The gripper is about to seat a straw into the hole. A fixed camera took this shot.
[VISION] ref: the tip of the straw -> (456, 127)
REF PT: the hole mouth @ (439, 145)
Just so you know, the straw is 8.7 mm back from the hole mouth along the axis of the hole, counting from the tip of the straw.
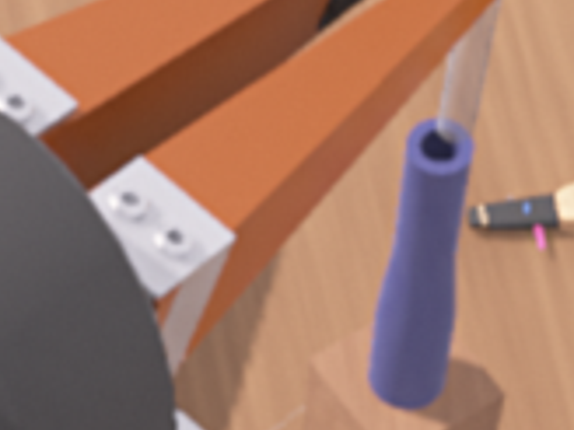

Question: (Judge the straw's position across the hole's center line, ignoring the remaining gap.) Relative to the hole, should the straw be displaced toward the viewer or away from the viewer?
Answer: Away from the viewer
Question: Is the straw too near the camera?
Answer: Yes
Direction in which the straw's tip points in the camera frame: [-0.03, 0.46, 0.89]
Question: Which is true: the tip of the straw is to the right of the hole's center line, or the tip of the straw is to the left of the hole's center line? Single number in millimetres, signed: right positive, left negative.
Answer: +2
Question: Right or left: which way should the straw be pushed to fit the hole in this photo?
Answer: It should be pushed to the left.
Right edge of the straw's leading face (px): (474, 130)
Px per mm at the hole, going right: 5.5
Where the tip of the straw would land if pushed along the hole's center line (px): (451, 155)
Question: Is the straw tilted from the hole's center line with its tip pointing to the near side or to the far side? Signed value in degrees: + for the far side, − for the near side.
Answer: -2.2
